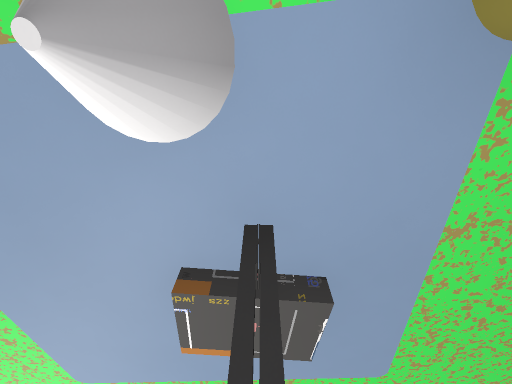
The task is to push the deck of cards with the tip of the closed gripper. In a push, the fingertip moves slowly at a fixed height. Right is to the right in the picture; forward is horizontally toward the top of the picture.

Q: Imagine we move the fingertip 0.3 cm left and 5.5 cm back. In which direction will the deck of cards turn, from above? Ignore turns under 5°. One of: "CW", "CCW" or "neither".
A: neither

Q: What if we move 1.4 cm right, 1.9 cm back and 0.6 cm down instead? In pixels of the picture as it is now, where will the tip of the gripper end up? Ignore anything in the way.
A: (282, 256)
